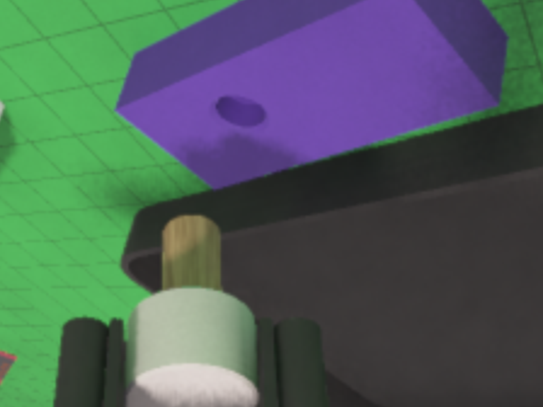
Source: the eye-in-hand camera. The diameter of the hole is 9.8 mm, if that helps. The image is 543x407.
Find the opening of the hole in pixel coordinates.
(239,115)
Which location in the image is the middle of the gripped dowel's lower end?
(191,234)
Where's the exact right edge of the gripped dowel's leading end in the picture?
(219,238)
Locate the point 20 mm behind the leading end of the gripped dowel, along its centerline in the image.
(191,331)
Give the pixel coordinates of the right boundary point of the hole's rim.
(263,122)
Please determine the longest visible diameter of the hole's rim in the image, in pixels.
51 px
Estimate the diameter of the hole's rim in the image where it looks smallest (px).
30 px
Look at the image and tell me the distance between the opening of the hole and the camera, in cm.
16.9 cm
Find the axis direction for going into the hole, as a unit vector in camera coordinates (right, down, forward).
[0.25, -0.89, 0.39]
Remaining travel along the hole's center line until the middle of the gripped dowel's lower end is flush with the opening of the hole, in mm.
31.6 mm
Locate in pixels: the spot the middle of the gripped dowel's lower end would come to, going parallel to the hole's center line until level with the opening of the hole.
(234,87)
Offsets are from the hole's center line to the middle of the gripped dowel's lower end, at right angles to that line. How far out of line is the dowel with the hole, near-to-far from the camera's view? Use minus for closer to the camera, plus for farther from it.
-8.1 mm
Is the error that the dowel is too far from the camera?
No
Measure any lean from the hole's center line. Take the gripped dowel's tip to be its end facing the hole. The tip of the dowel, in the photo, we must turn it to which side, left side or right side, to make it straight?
right
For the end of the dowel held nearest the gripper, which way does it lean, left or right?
right
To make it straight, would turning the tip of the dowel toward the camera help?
Yes
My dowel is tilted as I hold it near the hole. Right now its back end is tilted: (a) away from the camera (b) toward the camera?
b
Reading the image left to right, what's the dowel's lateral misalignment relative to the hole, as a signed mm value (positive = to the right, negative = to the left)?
-2.3 mm
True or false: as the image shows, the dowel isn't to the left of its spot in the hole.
False
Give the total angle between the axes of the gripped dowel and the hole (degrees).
20°
